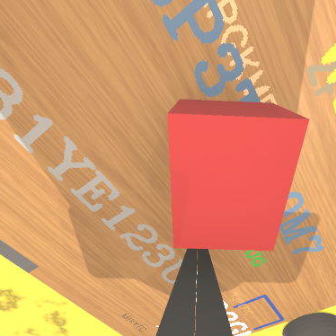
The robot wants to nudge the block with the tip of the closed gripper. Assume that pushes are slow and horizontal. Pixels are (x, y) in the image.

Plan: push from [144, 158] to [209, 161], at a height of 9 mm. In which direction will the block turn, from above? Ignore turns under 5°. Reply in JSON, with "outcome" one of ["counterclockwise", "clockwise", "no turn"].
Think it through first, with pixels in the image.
In the image, it goes mostly right.
The center of mass is at [225, 172]. Projected to the push's height, it's at [223, 162].
The push's line passes through the center of mass.
Pushing right, through the center of mass, slides it with almost no turn.
Answer: {"outcome": "no turn"}
